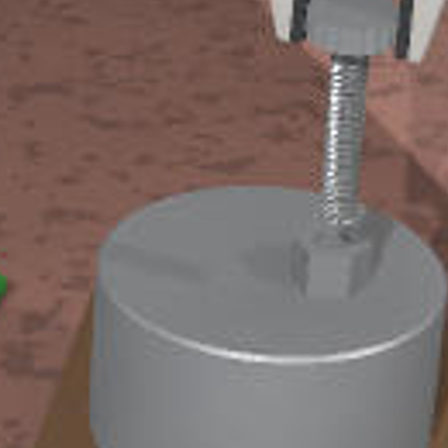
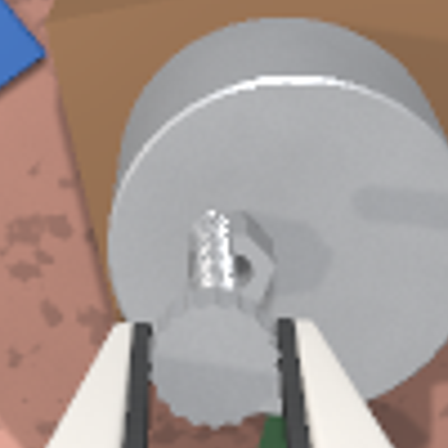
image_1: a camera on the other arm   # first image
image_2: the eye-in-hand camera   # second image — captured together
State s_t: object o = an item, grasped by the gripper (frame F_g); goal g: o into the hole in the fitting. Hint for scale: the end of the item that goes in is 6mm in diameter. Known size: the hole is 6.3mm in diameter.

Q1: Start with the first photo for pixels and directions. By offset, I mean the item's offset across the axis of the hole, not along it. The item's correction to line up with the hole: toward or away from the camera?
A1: Away
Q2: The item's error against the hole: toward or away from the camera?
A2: Toward
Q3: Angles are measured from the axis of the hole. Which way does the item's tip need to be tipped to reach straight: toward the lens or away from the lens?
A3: Toward the lens, by 6°.
